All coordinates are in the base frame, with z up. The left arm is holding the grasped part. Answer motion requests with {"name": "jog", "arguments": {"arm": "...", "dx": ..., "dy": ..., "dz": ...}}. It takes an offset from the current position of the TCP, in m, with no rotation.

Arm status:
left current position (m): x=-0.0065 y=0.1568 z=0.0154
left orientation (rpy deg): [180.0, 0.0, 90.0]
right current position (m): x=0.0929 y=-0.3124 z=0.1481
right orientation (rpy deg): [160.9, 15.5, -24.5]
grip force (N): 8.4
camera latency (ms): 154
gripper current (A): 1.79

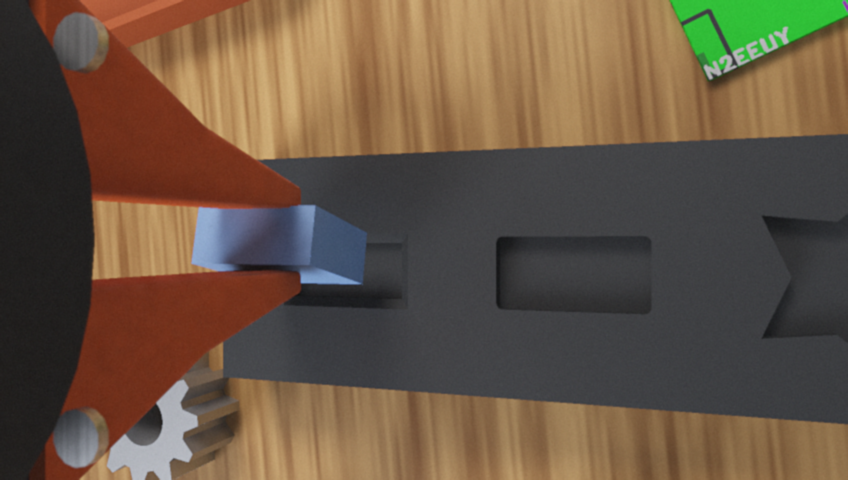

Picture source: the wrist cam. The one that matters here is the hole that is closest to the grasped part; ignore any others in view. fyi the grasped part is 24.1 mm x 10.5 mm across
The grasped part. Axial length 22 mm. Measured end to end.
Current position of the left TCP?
x=-0.0065 y=0.1568 z=0.0154

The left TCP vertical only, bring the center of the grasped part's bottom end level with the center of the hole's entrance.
{"name": "jog", "arguments": {"arm": "left", "dx": 0.0000, "dy": 0.0000, "dz": -0.0080}}

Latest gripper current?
1.79 A
